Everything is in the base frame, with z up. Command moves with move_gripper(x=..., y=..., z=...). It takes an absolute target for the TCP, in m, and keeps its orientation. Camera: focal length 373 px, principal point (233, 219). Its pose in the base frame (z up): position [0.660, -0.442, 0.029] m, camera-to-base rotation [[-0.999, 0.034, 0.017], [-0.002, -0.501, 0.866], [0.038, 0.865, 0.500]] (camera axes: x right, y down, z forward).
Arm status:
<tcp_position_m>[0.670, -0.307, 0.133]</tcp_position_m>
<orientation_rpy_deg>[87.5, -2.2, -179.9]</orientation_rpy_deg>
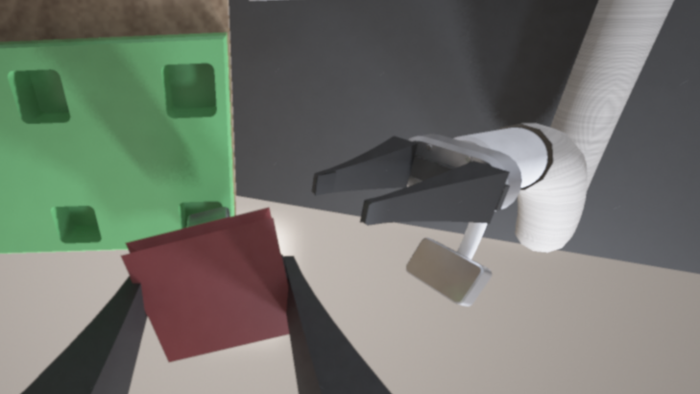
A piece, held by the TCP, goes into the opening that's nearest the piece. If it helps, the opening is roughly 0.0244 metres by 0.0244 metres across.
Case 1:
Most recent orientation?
[87.5, -2.2, -179.9]
